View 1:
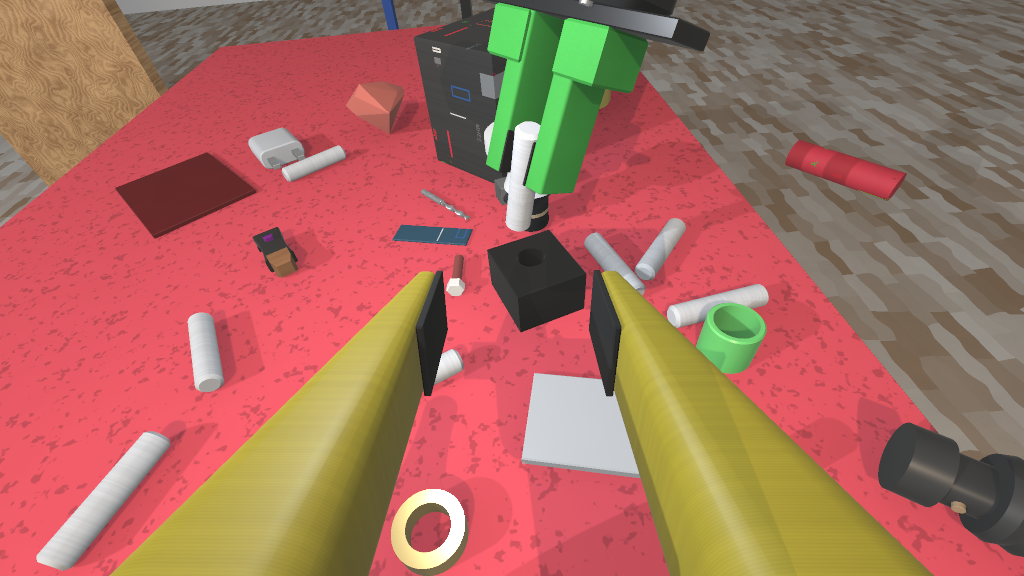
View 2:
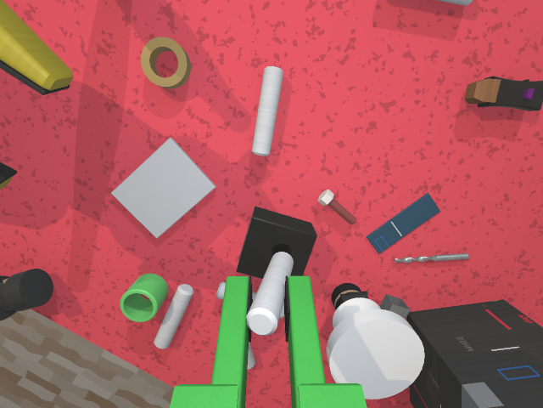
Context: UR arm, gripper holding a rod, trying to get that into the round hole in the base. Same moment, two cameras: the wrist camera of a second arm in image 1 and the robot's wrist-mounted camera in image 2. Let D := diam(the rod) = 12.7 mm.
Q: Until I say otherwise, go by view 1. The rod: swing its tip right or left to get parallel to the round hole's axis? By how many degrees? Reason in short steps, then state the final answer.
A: Tip at (517, 224)
50 mm back along its center line: (528, 140)
If it were straight, that would be at (511, 131)
The difference has a component of 16.9 px right
At about 2.32 px/mm, that's 16.9 / 2.32 = 7.3 mm
Its tail end leans asin(7.3 / 50) = 8° that way, so its tip points left
Answer: 8 degrees right
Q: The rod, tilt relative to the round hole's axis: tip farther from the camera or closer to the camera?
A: farther
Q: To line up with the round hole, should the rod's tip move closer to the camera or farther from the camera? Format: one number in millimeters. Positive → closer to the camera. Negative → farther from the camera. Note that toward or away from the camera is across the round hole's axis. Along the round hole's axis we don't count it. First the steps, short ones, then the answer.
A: View 1: tip at (517, 224), round hole at (530, 257)
View 2: tip at (282, 260), round hole at (281, 254)
Let g be the gap along the axis, d the offset away from view 1's camera, and s the offset to the right in view 1
s ≈ -6.1 mm
In view 1 it looks 17.0 mm out along the axis: 0.76 g + 0.65 d + 0.01 s = 17.0
In view 2 it looks 0.4 mm across the axis (right is positive): 0.7 d - 0.72 s = 0.4
Solving: g = 27.3 mm, d = -5.7 mm
Answer: -5.7
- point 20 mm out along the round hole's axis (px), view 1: (529, 228)
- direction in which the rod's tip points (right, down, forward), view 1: [-0.08, 0.60, 0.80]
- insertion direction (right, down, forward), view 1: [0.07, 0.71, 0.70]
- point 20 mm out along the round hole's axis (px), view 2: (282, 268)
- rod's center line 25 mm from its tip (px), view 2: (274, 283)
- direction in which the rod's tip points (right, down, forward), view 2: [0.19, -0.26, 0.95]
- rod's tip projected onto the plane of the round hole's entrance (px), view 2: (280, 243)
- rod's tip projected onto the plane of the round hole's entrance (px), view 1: (520, 264)
